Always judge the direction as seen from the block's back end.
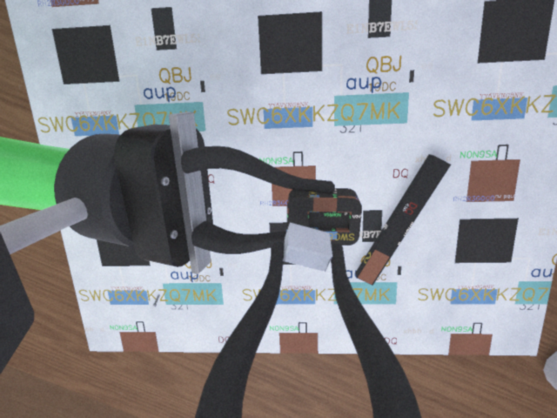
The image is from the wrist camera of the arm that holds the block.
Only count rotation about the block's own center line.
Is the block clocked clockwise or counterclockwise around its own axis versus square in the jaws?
Clockwise
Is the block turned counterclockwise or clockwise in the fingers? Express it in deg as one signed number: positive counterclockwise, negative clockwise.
-16
